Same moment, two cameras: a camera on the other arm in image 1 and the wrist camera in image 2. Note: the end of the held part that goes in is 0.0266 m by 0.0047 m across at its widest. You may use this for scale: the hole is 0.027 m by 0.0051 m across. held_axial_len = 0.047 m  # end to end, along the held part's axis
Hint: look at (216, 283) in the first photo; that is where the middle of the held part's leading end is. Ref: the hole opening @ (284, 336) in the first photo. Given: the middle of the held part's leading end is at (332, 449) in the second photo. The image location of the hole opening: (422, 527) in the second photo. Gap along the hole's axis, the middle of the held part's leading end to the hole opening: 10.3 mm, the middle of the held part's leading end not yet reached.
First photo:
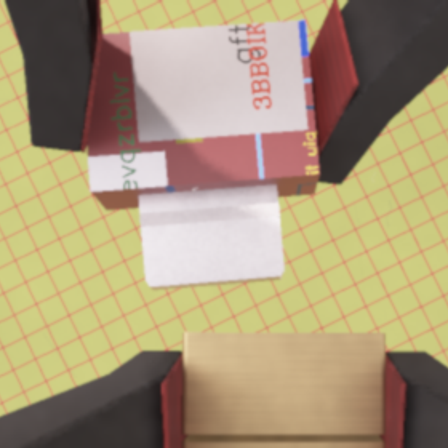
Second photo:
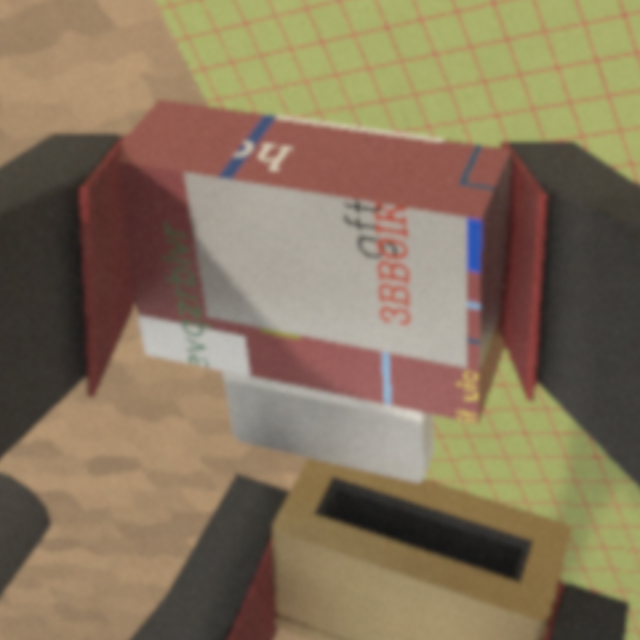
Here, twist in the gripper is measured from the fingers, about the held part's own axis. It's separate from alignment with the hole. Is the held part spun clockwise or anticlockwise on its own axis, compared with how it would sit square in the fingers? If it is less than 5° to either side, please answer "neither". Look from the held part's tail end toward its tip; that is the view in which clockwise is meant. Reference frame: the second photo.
clockwise
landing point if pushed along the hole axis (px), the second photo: (331, 499)
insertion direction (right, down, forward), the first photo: [0.00, 1.00, -0.02]
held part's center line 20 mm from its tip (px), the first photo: (207, 182)
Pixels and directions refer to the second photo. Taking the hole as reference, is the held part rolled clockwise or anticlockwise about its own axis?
anticlockwise
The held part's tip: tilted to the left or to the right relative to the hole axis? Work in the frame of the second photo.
right
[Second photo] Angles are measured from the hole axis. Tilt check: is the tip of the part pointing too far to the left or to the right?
right
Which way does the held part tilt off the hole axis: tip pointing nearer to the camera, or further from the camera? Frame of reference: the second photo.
nearer
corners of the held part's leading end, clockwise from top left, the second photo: (251, 418), (429, 457), (419, 483), (238, 441)
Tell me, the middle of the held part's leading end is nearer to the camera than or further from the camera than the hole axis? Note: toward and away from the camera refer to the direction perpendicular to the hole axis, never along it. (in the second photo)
further
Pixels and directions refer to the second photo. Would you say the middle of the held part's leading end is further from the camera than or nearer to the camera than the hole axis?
further
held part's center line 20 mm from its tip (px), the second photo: (322, 337)
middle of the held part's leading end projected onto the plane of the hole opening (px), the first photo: (216, 336)
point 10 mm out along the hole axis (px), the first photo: (284, 285)
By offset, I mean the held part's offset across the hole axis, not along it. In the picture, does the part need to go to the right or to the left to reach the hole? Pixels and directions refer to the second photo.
It needs to go to the right.
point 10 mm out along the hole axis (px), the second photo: (428, 479)
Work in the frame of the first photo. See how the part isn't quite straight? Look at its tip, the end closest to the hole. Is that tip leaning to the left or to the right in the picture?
Right
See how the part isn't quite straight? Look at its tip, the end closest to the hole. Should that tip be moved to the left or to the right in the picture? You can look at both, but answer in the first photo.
Left
